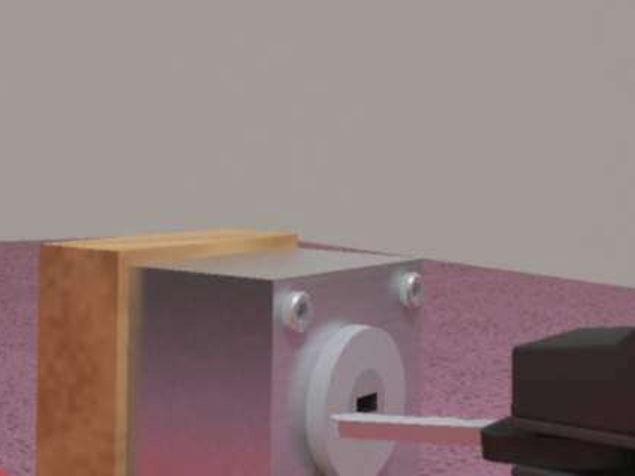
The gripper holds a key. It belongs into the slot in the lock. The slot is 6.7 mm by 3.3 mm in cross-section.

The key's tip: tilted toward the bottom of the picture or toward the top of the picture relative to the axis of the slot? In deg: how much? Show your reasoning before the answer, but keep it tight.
Tip at x=333, y=424
30 mm back along its center line: x=508, y=433
If it were straight, that would be at x=509, y=456
The difference has a component of 22.4 px toward the top of the picture
At about 7.23 px/mm, that's 22.4 / 7.23 = 3.1 mm
Its tail end leans asin(3.1 / 30) = 6° that way, so its tip points toward the bottom of the picture
Answer: Down, 6°

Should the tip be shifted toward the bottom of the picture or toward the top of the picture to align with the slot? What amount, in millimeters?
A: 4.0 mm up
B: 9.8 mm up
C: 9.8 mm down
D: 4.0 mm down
A

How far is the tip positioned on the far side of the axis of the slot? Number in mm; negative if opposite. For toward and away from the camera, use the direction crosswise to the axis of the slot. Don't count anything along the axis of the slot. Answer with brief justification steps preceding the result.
Tip at x=333, y=424, slot at x=366, y=404
Gap along the axis ≈ 3.7 mm
Pushed straight in, it lands at x=313, y=420
Its miss has a component of 50.1 px to the near side
Scale that way ≈ 3.22 px/mm
Offset = 50.1 / 3.22 = 15.6 mm
Answer: -15.6

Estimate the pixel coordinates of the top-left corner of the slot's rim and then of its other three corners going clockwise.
x=356, y=397, x=377, y=391, x=376, y=410, x=356, y=417

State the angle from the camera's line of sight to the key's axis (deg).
56°

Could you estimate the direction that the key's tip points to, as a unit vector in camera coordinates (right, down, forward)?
[-0.81, 0.10, 0.58]

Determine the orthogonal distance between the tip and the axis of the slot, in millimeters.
16.1 mm
